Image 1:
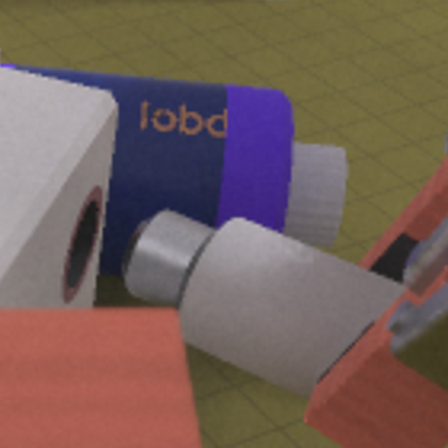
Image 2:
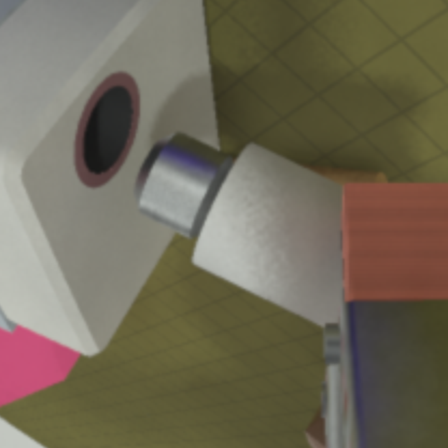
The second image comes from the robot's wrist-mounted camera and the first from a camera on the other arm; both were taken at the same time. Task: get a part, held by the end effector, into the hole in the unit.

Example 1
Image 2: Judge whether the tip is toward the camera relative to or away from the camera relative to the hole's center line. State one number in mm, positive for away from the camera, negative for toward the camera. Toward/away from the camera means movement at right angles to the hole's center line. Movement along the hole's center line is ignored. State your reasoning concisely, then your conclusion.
Image 2: tip at (149, 167), hole at (108, 130)
Image 1: tip at (139, 247), hole at (82, 244)
Let g be the gap along the axis, d the offset away from image 2's camera, and s the offset downward in image 2
s ≈ 3.9 mm
In image 2 it looks 8.4 mm out along the axis: 0.87 g + 0.48 d - 0.01 s = 8.4
In image 1 it looks -2.0 mm across the axis (down is positive): 0.95 d - 0.31 s = -2.0
Solving: g = 10.2 mm, d = -0.8 mm
So: -0.8

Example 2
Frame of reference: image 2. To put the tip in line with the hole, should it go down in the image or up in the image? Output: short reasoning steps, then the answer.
Tip at (149, 167), hole at (108, 130)
Gap along the axis ≈ 10.1 mm
Pushed straight in, it lands at (99, 150)
Its miss has a component of 22.4 px down in the image
Scale that way ≈ 5.77 px/mm
Offset = 22.4 / 5.77 = 3.9 mm
So: up

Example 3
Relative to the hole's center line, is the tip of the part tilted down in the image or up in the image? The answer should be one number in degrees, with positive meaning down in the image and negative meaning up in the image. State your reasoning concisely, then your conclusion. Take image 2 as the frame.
Tip at (149, 167)
30 mm back along its center line: (310, 245)
If it were straight, that would be at (315, 221)
The difference has a component of 25.3 px down in the image
At about 6.24 px/mm, that's 25.3 / 6.24 = 4.1 mm
Its back end leans asin(4.1 / 30) = 8° that way, so its tip points up in the image
So: -8

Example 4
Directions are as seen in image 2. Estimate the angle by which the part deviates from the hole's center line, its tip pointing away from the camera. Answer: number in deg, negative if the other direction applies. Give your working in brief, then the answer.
If it were straight, the part would be seen about 65° from end-on
It's seen about 77° from end-on
Its back end leans 77 - 65 = 12° away from the camera, so its tip points toward the camera
So: -12
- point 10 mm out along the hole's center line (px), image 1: (138, 259)
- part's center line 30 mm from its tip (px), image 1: (303, 319)
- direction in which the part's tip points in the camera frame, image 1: [-0.78, -0.40, 0.48]
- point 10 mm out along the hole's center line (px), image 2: (157, 145)
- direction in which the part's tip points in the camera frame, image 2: [-0.90, -0.43, 0.03]
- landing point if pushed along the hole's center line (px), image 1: (81, 232)

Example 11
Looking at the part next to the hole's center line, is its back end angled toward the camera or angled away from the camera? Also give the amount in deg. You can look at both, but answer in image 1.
toward, 11 deg

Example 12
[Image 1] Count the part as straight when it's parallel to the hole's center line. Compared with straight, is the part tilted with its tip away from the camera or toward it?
It's tilted with its tip away from the camera.
